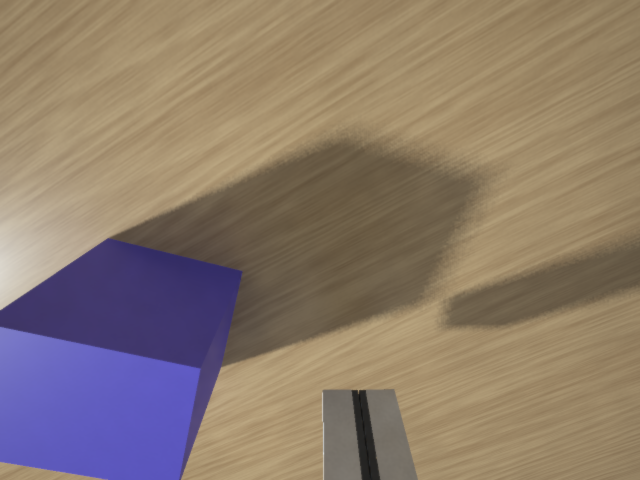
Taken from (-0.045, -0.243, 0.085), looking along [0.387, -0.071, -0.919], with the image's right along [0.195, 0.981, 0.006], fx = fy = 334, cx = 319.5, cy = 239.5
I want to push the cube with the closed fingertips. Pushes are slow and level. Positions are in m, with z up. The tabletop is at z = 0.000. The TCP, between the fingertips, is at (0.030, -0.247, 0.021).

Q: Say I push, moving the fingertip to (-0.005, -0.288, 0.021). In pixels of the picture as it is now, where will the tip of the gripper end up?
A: (160, 321)

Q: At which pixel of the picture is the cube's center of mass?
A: (139, 352)

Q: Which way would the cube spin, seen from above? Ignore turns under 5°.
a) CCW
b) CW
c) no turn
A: a
